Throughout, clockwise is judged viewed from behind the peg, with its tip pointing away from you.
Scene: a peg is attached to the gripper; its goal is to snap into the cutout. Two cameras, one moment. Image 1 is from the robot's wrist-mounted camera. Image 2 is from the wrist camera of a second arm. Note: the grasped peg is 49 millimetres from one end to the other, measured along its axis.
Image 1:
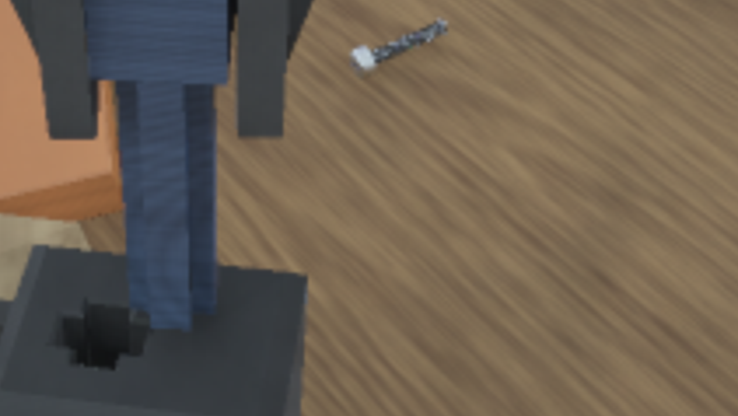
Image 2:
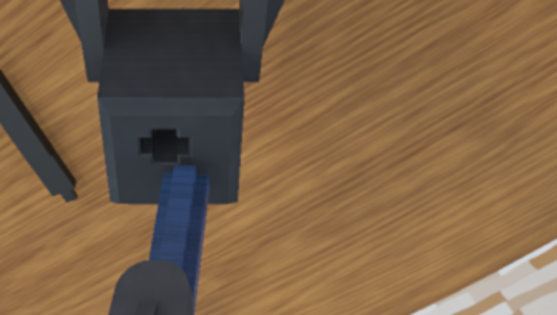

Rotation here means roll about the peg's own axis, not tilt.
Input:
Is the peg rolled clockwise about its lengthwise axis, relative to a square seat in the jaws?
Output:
yes
